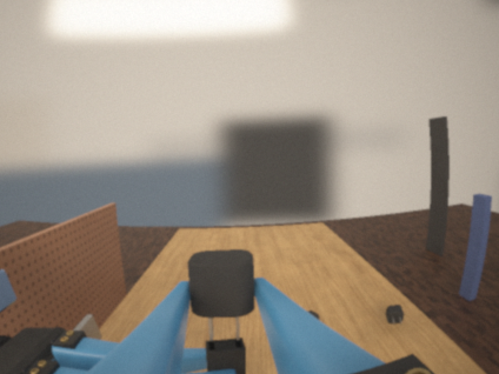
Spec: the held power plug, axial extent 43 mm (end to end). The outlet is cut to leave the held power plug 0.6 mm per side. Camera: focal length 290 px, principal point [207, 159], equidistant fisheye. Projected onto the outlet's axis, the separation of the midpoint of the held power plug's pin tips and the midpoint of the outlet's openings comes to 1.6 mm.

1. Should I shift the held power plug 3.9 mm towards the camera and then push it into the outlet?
No. Tilt the held power plug's rear end 2° towards the camera, pivoting on its leading end. Roll it 9° counterclockwise, as seen from its rear end. Then make that move, and push it straight in.
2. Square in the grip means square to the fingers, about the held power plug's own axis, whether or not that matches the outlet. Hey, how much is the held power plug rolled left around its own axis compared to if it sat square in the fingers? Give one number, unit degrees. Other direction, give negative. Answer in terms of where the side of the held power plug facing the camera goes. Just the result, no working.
5
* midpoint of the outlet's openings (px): [225, 344]
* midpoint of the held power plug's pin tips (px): [224, 337]
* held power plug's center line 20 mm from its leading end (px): [223, 302]
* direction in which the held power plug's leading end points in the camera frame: [0.06, 1.00, -0.07]
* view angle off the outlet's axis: 55°
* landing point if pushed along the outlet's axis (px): [224, 340]
